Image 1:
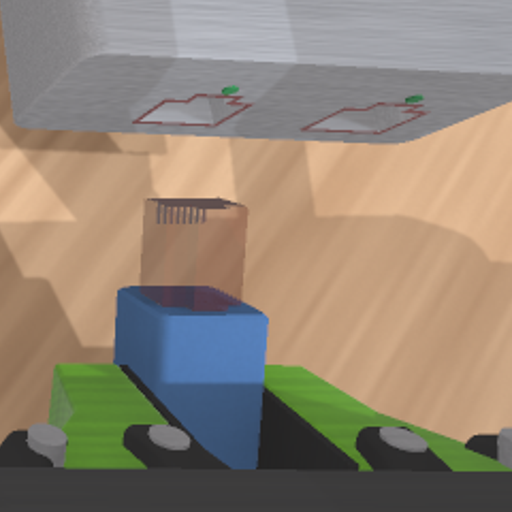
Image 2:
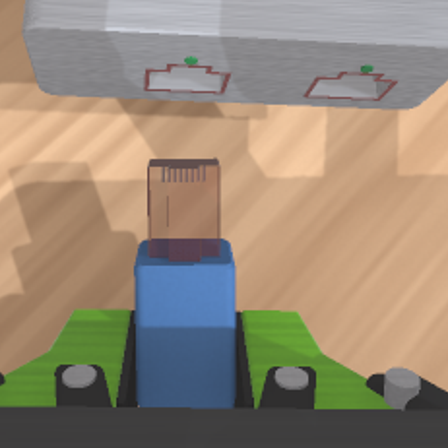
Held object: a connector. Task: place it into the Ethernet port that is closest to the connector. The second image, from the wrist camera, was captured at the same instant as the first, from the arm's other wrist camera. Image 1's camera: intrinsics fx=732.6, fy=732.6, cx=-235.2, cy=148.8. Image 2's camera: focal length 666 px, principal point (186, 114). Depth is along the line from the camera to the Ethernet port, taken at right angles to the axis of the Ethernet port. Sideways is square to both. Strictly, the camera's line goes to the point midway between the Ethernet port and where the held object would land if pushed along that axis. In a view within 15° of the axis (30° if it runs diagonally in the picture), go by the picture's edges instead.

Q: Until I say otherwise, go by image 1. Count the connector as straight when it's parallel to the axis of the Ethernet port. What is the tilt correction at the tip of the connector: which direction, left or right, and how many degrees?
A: Left, 13°
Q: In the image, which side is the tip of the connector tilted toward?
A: Right
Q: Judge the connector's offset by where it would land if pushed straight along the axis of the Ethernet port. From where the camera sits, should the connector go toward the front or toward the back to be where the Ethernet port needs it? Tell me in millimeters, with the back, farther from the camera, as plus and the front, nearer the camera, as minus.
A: -2.5 mm
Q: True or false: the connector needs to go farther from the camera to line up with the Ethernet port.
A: False
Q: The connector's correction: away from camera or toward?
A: Toward the camera.
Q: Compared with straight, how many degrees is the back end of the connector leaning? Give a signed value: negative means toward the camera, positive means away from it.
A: +25°
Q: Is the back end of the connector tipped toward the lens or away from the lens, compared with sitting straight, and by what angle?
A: Away from the lens, 25°
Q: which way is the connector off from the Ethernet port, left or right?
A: left
